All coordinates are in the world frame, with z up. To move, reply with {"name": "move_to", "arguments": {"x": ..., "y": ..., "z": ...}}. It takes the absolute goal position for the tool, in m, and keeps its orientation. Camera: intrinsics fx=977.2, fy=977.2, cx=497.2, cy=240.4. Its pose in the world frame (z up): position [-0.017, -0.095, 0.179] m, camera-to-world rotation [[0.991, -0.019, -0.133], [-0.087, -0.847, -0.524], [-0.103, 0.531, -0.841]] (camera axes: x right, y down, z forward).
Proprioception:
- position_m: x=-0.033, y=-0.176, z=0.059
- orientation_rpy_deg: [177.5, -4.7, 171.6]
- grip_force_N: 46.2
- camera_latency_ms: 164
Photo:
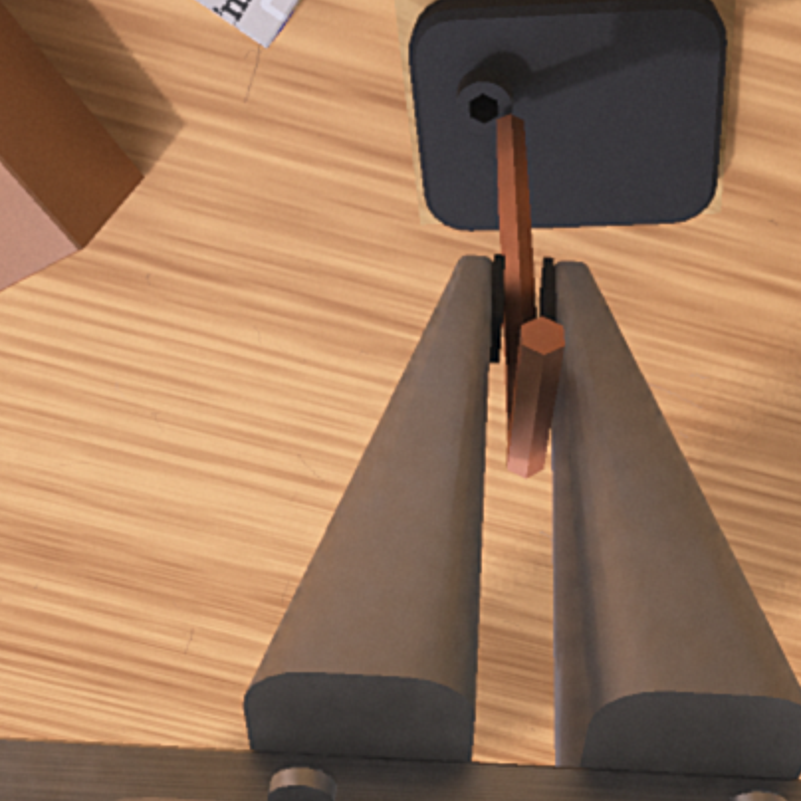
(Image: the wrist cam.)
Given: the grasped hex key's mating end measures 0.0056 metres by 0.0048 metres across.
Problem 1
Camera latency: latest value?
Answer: 164 ms

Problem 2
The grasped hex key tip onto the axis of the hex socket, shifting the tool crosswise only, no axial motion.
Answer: {"name": "move_to", "arguments": {"x": -0.038, "y": -0.173, "z": 0.059}}

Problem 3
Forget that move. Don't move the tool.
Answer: {"name": "move_to", "arguments": {"x": -0.033, "y": -0.176, "z": 0.059}}
